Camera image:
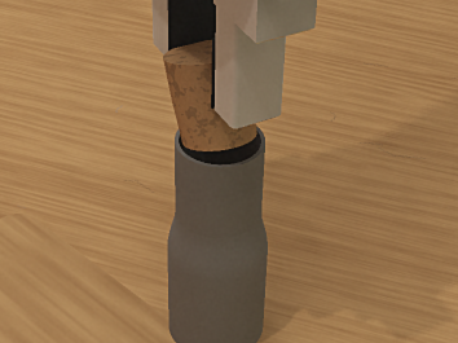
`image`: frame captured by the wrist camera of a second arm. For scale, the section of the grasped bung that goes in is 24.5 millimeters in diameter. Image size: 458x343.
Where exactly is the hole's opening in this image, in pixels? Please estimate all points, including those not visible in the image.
(220, 139)
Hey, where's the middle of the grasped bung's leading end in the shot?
(219, 137)
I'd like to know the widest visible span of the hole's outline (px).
82 px
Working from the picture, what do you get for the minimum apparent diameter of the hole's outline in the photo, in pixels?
48 px
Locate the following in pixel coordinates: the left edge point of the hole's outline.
(178, 138)
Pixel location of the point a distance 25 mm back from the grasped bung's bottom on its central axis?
(208, 55)
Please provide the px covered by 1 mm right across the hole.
3.3
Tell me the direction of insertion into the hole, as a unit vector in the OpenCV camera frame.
[-0.04, 0.77, 0.64]
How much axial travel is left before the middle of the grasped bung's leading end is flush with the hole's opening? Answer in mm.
3.5 mm
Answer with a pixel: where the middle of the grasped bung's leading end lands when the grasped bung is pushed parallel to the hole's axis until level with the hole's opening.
(219, 147)
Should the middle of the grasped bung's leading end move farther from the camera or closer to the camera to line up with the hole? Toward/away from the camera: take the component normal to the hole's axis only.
Farther
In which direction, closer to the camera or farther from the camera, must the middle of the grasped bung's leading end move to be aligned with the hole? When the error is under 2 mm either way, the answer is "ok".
Farther
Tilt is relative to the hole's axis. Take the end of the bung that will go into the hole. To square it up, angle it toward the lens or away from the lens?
Away from the lens
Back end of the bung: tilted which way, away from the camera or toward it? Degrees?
Away from the camera, 16°
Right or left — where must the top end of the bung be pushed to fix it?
It must be pushed to the right.
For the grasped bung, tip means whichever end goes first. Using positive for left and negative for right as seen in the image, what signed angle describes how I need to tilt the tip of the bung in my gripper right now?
8°
